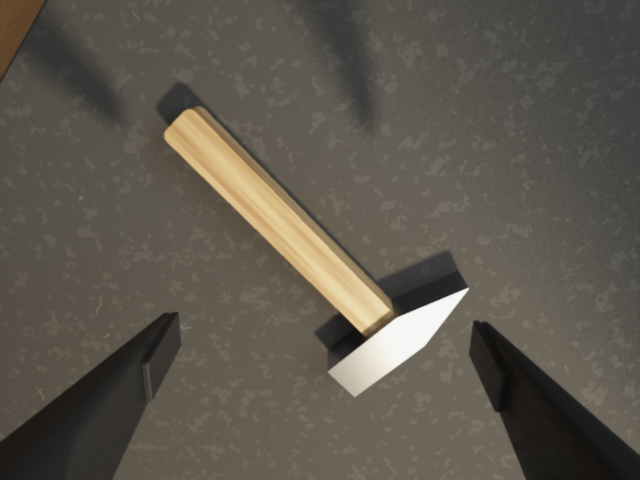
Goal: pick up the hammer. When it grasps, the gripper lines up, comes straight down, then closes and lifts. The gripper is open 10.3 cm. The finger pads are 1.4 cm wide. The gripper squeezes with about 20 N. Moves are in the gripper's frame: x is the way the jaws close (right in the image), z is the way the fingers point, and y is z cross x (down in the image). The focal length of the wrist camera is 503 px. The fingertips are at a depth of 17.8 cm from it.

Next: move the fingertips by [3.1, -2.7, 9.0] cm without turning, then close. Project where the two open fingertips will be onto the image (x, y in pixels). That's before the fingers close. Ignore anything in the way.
[287, 191] and [492, 197]

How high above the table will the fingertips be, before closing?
0.8 cm

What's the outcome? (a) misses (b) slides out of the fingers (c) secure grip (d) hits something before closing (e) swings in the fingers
d

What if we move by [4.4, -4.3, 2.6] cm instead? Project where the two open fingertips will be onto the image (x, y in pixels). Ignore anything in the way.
[309, 195] and [586, 203]

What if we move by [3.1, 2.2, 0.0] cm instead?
[269, 383] and [548, 392]

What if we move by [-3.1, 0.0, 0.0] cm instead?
[94, 326] and [382, 334]

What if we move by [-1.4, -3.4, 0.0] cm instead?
[131, 236] and [441, 245]
